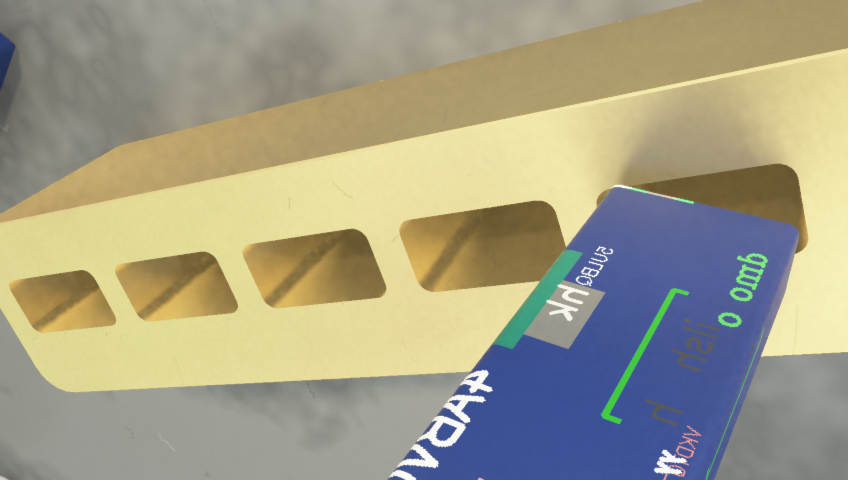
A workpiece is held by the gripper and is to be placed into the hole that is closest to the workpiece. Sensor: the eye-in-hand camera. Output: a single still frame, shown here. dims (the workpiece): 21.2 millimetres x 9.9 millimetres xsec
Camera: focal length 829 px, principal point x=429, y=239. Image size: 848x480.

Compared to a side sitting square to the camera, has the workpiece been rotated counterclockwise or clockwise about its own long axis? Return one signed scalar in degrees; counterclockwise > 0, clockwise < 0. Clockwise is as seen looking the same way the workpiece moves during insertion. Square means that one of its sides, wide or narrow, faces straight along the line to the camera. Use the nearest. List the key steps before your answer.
Across its tip, its midline runs from x=615, y=216 to x=786, y=259
Square to the camera, that would run from x=620, y=197 to x=778, y=278
So it's rolled about 16° counterclockwise
Answer: 16
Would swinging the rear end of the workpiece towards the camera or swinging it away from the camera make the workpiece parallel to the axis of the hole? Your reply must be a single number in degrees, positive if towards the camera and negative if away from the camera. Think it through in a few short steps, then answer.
If it were straight, the workpiece would be seen about 29° from end-on
It's seen about 35° from end-on
Its rear end leans 35 - 29 = 6° away from the camera, so its tip points towards the camera
Answer: 6
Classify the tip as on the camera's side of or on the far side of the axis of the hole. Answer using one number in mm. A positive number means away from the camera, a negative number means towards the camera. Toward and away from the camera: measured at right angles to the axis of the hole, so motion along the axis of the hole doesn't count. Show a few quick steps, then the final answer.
Tip at x=697, y=236, hole at x=698, y=221
Gap along the axis ≈ 3.1 mm
Pushed straight in, it lands at x=699, y=224
Its miss has a component of 2.8 px away from the camera
Scale that way ≈ 7.47 px/mm
Offset = 2.8 / 7.47 = 0.4 mm
Answer: 0.4
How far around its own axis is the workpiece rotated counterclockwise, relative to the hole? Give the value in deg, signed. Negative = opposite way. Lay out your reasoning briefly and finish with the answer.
Across its tip, its midline runs from x=615, y=216 to x=786, y=259
Matched to the hole, that would run from x=617, y=239 to x=787, y=233
So it's rolled about 19° clockwise
Answer: -19
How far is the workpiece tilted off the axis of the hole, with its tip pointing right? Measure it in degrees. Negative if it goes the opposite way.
9
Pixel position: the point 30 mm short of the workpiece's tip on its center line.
x=603, y=403
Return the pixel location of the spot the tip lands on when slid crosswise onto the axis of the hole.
x=695, y=233
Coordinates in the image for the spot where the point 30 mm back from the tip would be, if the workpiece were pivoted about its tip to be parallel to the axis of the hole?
x=661, y=399
